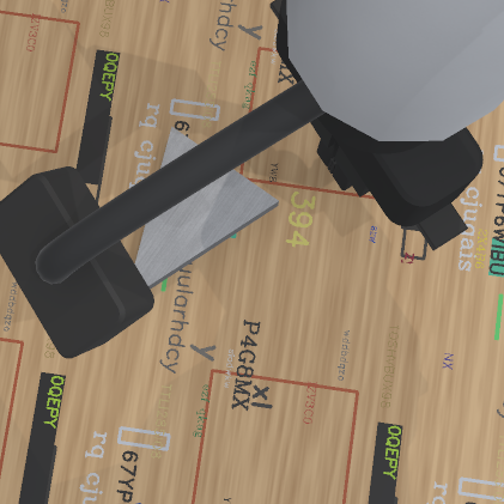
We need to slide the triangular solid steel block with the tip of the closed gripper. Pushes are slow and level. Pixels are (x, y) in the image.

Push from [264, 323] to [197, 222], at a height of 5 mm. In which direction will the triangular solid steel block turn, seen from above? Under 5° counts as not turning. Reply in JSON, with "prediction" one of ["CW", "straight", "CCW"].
{"prediction": "straight"}

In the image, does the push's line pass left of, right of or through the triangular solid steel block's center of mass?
Through it

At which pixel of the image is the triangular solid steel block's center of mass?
[192, 211]

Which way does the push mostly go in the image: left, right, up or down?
up
